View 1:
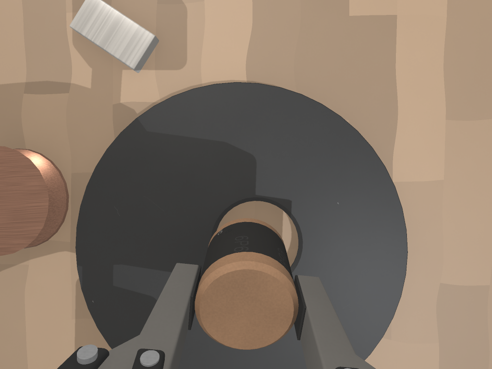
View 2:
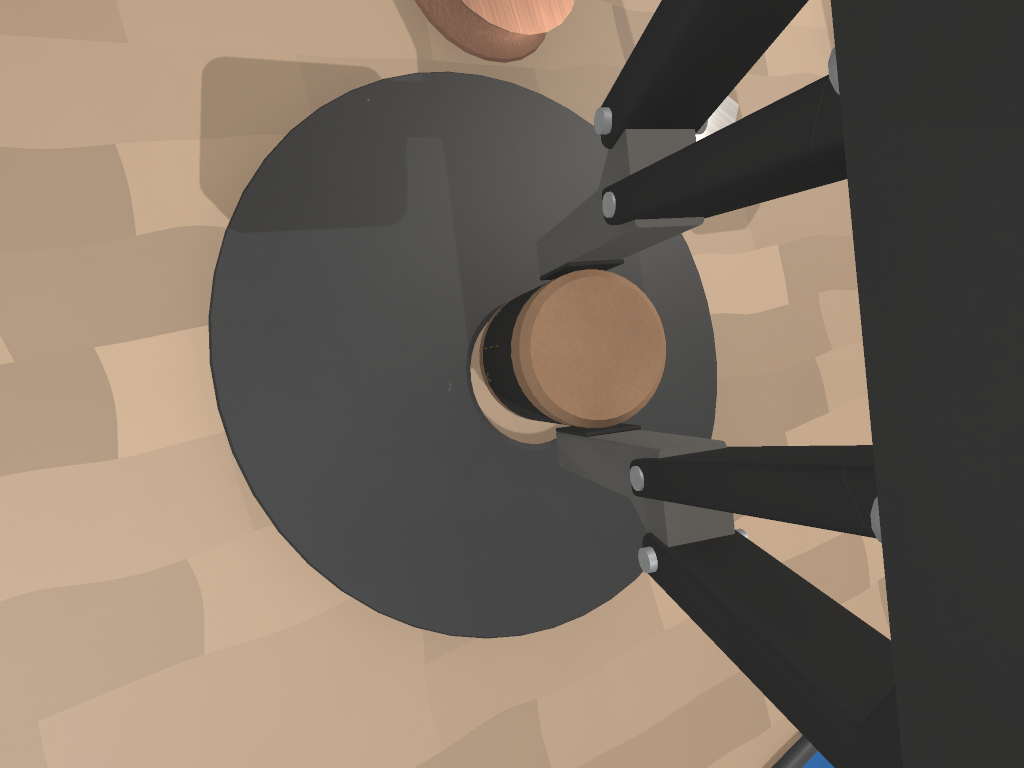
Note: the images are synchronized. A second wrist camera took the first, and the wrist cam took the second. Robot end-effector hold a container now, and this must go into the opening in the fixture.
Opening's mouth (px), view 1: (256, 243)
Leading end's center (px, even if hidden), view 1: (246, 252)
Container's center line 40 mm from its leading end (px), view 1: (246, 305)
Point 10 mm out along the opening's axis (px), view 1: (255, 247)
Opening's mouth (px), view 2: (535, 373)
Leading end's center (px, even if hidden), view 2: (539, 356)
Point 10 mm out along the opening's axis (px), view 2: (552, 369)
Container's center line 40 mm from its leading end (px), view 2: (593, 349)
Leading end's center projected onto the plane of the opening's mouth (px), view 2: (524, 361)
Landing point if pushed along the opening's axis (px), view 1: (247, 248)

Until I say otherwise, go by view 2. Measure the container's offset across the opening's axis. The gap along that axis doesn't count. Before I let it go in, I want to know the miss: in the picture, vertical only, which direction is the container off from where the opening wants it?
Up

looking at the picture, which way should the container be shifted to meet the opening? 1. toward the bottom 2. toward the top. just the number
1

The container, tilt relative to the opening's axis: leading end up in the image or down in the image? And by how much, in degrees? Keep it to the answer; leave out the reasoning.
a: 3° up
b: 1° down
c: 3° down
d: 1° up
a

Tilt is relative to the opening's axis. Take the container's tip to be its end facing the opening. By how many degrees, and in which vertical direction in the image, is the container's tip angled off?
3° up

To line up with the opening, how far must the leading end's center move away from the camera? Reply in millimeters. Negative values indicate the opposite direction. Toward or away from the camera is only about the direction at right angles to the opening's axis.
+2.6

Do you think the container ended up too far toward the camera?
Yes

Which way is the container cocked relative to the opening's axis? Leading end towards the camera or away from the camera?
Away

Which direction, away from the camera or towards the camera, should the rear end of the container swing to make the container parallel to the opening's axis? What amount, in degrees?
Away, 15°

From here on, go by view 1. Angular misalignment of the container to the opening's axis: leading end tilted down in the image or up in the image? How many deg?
Up, 15°

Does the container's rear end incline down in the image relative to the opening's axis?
Yes

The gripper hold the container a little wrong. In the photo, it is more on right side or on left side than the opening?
Left side

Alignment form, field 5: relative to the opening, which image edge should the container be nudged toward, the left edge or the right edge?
Right edge
